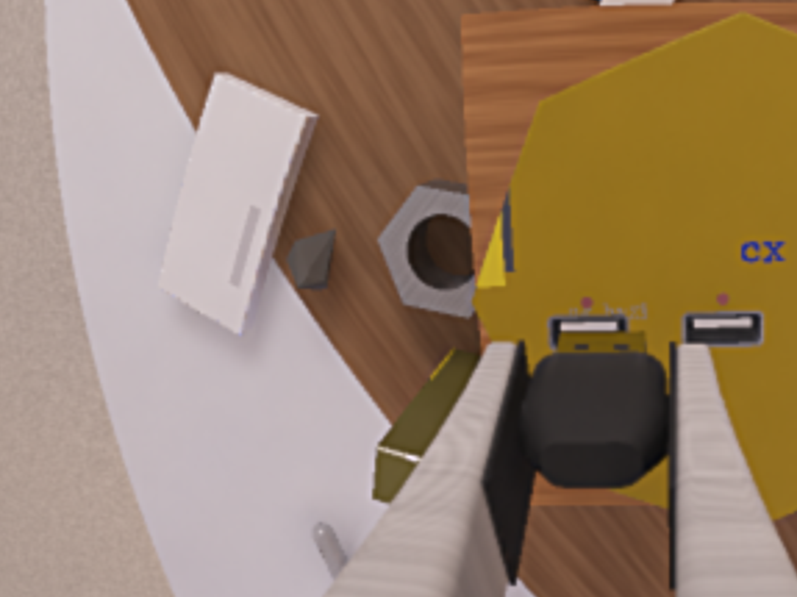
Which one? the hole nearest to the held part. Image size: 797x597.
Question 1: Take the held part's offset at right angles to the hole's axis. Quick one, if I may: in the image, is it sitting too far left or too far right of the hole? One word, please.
right
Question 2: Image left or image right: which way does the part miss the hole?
Image right
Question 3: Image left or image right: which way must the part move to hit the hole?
Image left
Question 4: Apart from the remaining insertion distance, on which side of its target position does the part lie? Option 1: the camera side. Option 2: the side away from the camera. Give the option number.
1
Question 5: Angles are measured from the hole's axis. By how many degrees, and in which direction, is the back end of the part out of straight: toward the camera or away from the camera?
4.1°, away from the camera
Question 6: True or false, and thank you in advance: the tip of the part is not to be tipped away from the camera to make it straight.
False
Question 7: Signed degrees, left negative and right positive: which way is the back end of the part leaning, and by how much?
+2.9°
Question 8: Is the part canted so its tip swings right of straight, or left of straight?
Left
